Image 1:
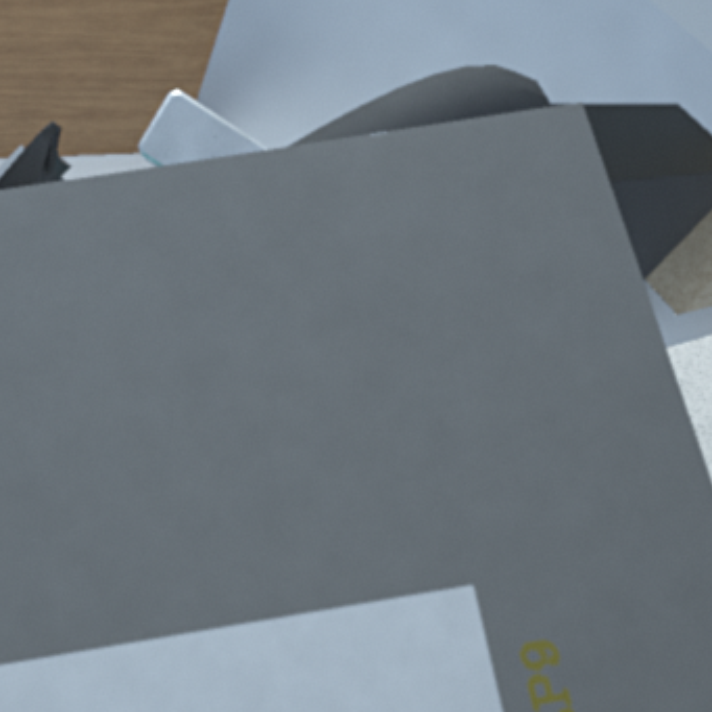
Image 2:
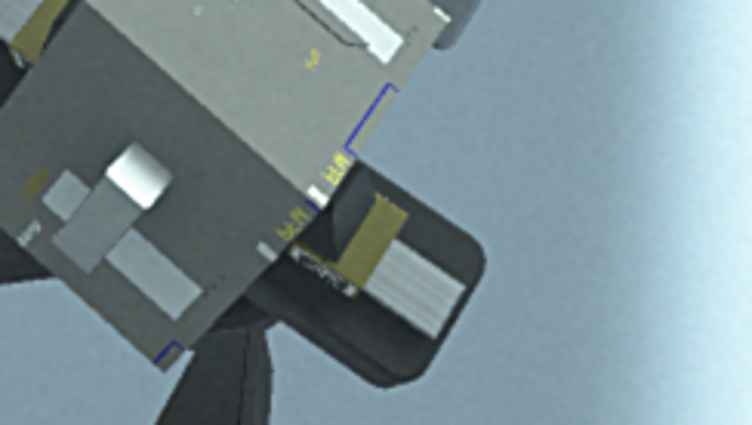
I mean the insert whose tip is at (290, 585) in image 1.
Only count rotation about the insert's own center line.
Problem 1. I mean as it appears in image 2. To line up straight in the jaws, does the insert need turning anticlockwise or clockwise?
anticlockwise
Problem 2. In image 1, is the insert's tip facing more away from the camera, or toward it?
away
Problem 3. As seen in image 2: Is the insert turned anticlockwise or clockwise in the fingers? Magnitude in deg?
clockwise, 9°
